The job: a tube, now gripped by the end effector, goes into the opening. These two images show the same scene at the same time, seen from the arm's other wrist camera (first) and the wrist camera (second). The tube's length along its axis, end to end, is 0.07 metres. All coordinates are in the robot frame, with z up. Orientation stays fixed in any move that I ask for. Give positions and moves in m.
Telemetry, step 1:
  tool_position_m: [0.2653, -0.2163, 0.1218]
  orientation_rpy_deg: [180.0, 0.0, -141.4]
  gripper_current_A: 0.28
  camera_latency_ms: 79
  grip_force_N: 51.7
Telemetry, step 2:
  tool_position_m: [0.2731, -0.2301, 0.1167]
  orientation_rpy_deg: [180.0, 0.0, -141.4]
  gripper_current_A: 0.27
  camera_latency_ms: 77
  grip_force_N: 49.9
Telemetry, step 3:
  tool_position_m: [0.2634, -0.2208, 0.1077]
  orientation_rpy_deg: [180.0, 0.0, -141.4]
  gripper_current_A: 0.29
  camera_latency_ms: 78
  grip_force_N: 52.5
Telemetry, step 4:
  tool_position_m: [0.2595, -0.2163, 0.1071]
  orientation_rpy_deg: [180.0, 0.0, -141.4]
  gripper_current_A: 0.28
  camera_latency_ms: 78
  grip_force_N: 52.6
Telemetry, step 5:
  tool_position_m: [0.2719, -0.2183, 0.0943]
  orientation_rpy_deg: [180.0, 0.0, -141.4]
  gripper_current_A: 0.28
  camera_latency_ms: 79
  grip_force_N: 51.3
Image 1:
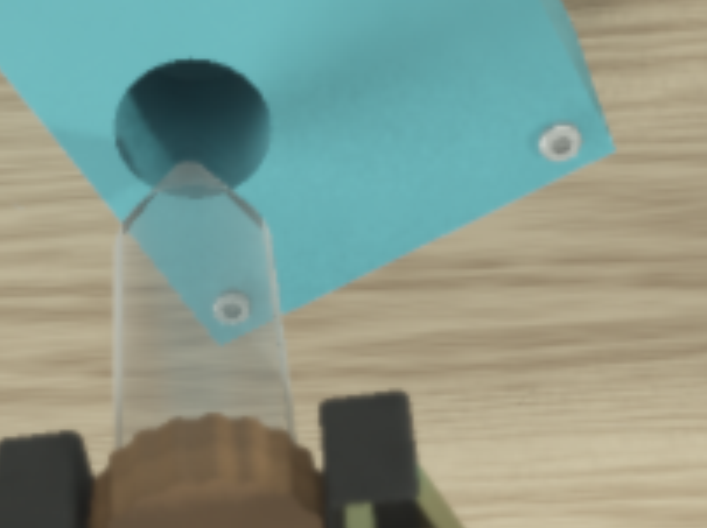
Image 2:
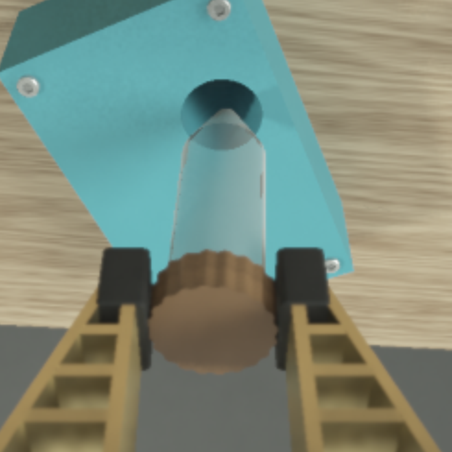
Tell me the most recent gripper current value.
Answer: 0.28 A
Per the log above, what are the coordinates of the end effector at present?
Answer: [0.2719, -0.2183, 0.0943]
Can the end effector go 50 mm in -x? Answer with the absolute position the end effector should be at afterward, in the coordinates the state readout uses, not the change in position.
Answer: [0.2219, -0.2183, 0.0943]
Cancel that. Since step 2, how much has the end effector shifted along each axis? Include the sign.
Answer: [-0.0012, 0.0118, -0.0224]
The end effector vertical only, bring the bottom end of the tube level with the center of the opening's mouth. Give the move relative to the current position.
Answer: [0.0000, 0.0000, -0.0056]
